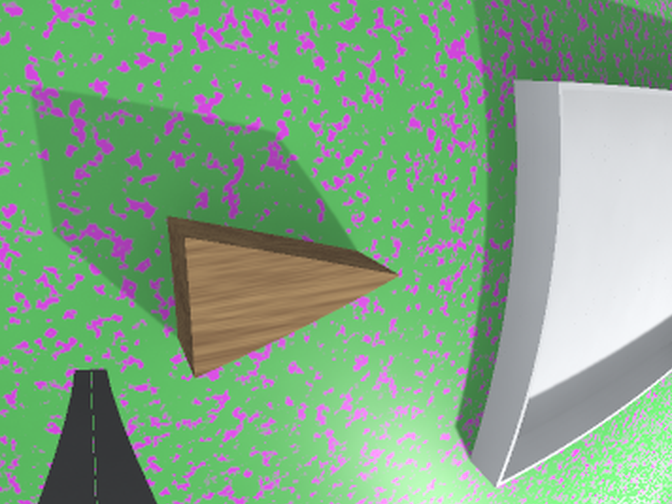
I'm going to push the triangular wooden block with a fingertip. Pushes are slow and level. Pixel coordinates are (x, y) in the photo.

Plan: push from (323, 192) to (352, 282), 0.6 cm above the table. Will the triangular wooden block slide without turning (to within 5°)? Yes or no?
No
